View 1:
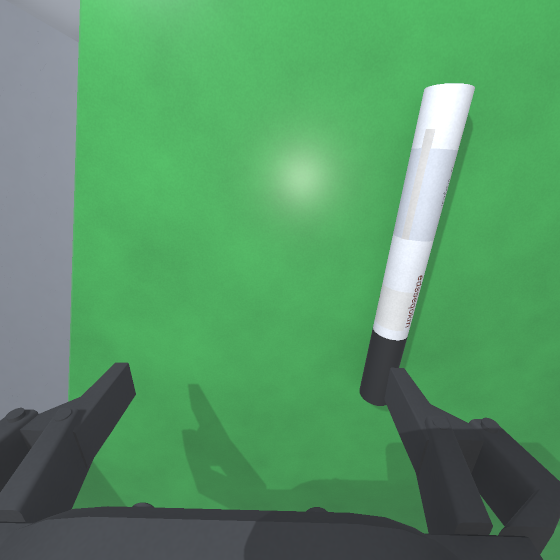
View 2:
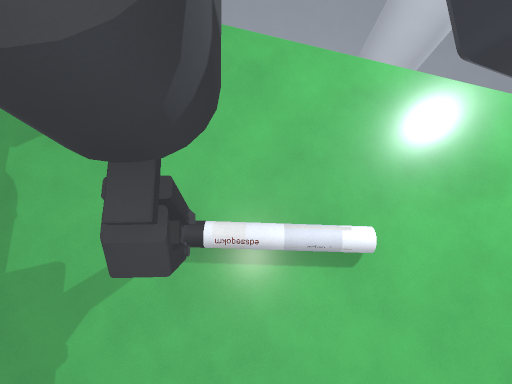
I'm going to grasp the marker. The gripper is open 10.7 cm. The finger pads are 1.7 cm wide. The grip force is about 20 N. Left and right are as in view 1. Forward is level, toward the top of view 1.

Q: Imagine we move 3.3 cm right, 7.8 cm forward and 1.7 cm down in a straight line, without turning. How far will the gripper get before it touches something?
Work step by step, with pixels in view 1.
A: Path of the gripper's tip: (259, 381) to (347, 184)
Height above the table: 3.4 cm to 1.7 cm
Nothing is in the way.
Answer: All the way
